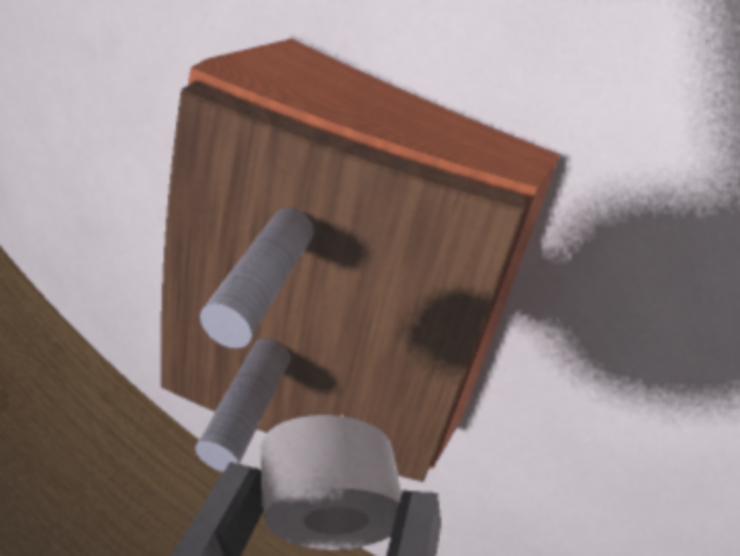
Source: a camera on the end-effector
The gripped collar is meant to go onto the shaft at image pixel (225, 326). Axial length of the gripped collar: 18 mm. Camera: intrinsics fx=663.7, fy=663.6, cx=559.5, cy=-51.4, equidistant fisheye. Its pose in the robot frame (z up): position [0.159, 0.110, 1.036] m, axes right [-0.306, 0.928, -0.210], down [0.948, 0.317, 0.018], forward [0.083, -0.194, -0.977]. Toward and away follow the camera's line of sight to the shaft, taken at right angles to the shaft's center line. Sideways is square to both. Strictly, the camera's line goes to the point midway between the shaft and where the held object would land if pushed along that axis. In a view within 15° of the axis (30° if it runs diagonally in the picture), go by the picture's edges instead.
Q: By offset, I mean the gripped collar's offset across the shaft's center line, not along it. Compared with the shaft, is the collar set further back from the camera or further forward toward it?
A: Further back

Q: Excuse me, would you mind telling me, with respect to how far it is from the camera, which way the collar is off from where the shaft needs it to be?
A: Too far from the camera

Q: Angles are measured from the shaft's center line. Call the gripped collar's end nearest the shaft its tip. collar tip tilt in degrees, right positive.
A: -20

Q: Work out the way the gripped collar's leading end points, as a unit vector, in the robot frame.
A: [-0.05, -0.56, -0.82]

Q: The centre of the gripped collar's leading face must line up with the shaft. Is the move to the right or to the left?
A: left

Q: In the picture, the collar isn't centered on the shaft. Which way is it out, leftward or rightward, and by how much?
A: Rightward, 30.2 mm

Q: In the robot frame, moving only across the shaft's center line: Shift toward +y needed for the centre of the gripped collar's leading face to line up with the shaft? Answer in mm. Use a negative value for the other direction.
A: -27.1

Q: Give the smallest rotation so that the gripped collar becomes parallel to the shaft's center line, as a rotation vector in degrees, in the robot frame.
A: [20, -3, 1]
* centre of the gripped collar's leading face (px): (326, 451)
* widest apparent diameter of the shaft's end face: 57 px
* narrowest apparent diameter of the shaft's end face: 35 px
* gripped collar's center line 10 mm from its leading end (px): (331, 489)
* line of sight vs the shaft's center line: 47°
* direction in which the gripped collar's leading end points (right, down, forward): [-0.34, -0.24, 0.91]
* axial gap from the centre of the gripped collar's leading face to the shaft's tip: 12.6 mm
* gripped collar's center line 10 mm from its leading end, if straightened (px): (314, 484)
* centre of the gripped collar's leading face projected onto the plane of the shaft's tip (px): (340, 412)
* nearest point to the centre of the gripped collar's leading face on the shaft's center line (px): (202, 361)
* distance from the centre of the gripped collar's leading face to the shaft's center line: 31.2 mm
